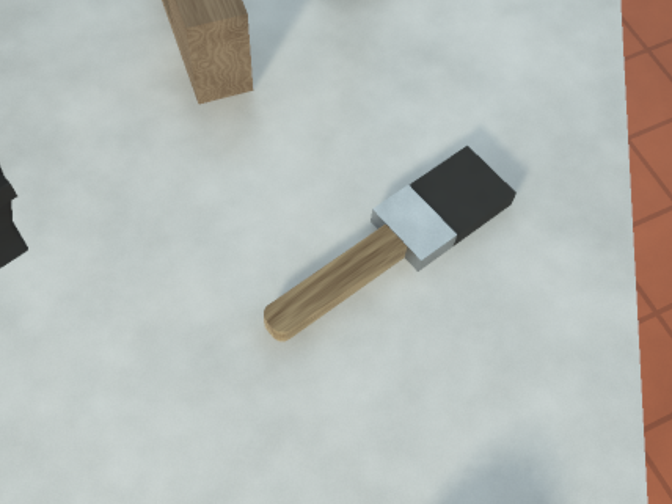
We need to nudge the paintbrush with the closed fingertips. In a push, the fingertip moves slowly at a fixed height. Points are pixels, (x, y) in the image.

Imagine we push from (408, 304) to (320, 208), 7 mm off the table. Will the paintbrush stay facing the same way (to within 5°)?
No
